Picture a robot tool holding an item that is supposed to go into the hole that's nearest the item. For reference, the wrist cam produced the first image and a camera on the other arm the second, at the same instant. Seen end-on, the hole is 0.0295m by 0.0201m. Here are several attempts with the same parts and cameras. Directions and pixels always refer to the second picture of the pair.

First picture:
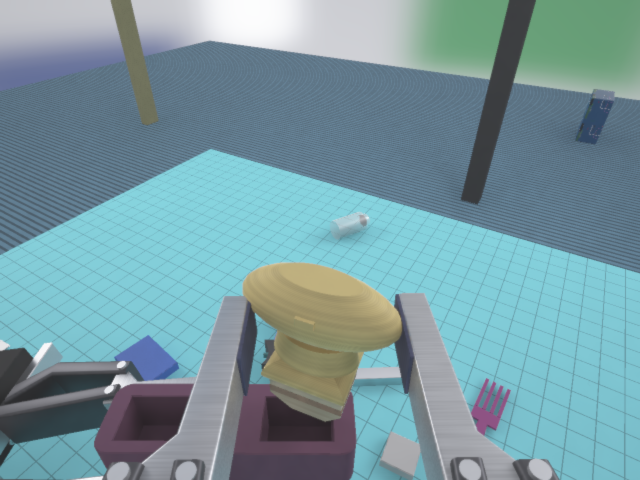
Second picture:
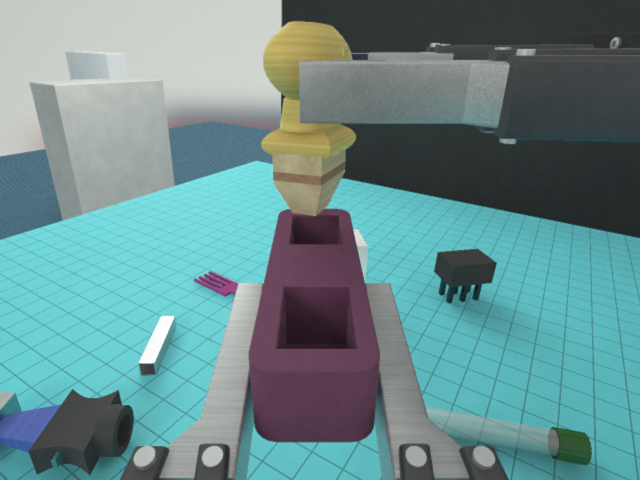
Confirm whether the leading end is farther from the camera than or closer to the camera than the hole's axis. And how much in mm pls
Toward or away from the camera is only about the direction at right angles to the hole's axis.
farther, 6.2 mm
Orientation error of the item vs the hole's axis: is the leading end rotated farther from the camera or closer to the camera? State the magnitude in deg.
closer, 2°
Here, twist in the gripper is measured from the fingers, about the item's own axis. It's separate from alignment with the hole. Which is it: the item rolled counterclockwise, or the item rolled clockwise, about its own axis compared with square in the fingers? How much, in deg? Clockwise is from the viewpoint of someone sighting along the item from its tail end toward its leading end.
clockwise, 22°
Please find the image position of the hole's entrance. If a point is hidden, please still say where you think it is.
(316, 228)

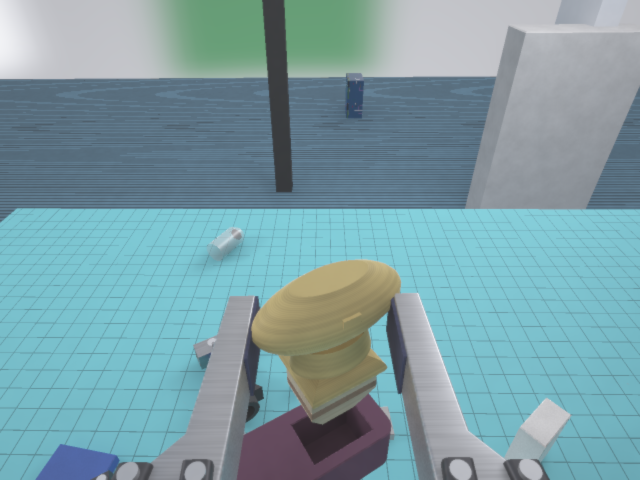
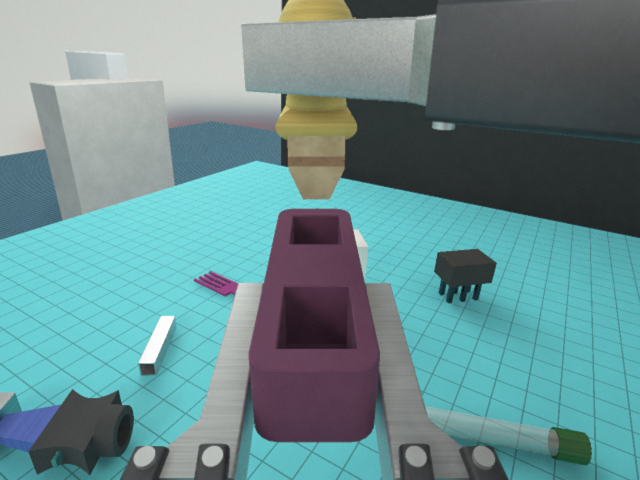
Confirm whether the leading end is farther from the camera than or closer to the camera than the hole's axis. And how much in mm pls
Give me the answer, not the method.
0.0 mm
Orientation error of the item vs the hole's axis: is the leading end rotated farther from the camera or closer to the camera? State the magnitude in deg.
0°
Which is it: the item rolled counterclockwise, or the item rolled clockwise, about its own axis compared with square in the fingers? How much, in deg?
counterclockwise, 31°
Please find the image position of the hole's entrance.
(316, 228)

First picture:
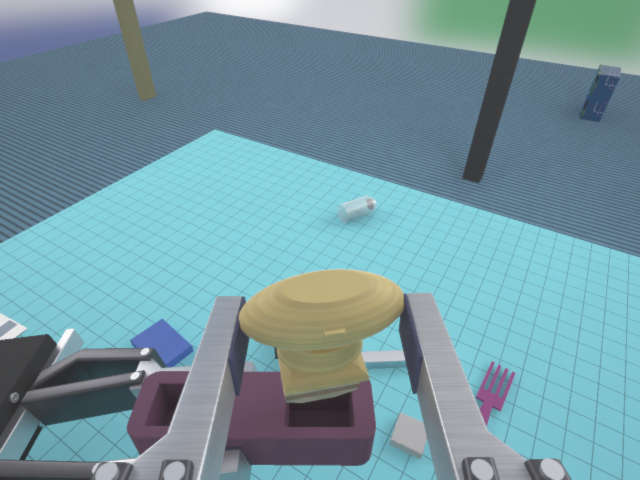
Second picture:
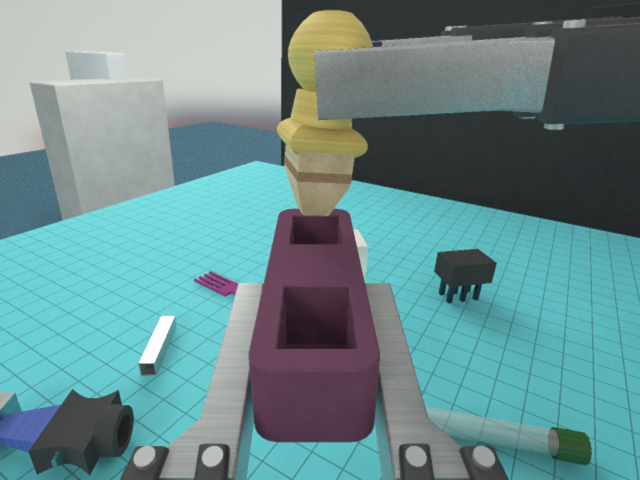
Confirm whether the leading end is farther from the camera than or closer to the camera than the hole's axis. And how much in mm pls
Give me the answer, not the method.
closer, 1.9 mm
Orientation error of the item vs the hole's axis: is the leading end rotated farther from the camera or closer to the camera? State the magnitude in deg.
closer, 3°
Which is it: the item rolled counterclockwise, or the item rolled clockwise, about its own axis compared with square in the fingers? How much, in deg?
counterclockwise, 12°
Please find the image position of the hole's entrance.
(316, 228)

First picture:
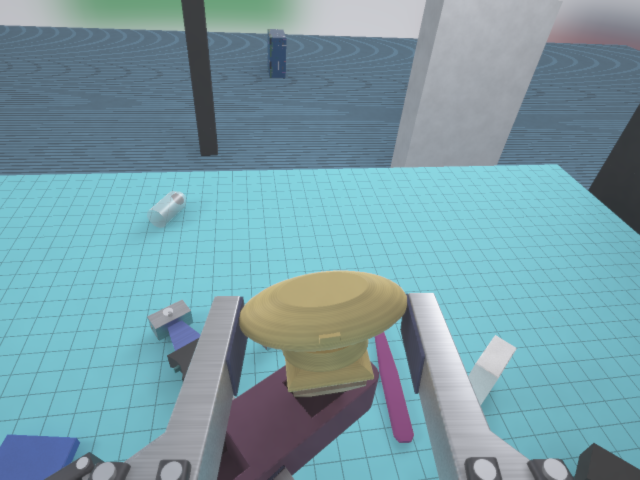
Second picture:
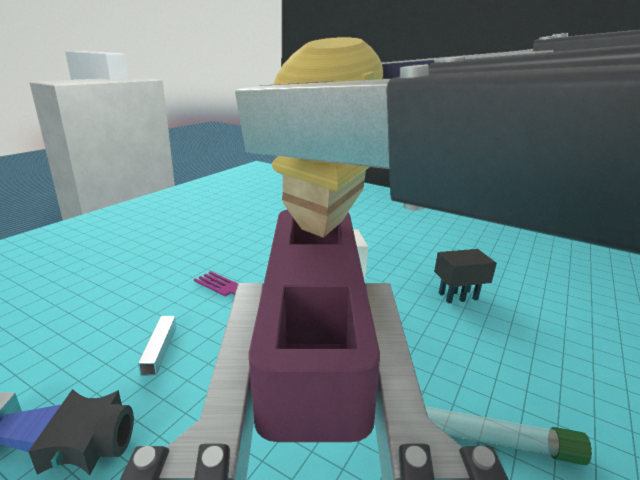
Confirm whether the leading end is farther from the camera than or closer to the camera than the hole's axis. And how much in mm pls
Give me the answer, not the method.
0.0 mm
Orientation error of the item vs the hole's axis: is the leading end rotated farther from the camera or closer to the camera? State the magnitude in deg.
farther, 9°
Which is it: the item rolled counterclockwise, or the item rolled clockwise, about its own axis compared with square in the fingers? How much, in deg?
counterclockwise, 8°
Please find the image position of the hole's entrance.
(316, 228)
